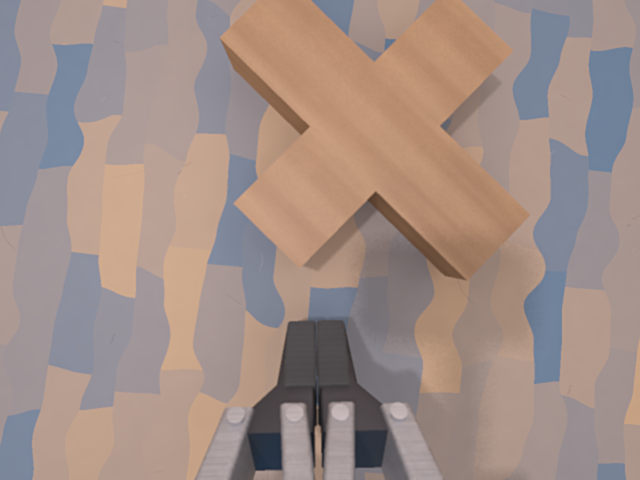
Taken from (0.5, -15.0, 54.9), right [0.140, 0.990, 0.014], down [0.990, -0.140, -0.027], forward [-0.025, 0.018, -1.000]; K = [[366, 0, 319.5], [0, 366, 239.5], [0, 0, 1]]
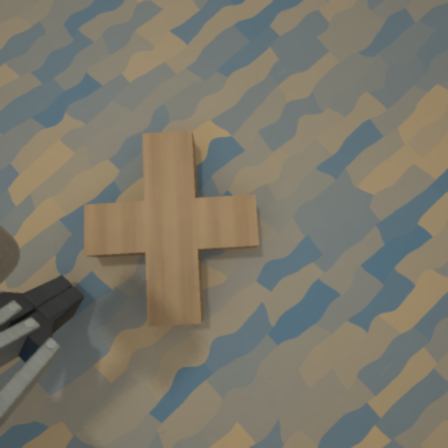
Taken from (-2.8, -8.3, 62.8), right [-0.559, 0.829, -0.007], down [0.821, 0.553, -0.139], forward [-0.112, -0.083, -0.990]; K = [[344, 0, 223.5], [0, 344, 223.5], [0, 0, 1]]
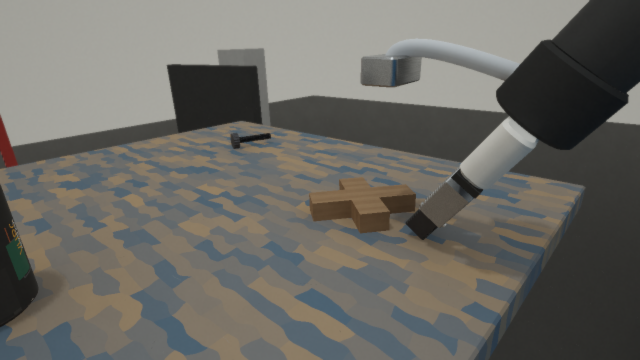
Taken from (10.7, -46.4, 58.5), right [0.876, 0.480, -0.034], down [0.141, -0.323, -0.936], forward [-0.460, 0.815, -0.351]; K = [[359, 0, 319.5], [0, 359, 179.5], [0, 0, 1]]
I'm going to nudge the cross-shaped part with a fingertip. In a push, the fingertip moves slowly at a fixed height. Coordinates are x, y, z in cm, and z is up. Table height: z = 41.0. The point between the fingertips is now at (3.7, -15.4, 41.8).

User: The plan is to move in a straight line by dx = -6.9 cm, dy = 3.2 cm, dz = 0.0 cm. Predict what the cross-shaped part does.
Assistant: It slides along with almost no turn.

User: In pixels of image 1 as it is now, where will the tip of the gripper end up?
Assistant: (378, 137)

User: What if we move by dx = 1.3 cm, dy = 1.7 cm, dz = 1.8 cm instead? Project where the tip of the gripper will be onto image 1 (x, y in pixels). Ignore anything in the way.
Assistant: (378, 393)
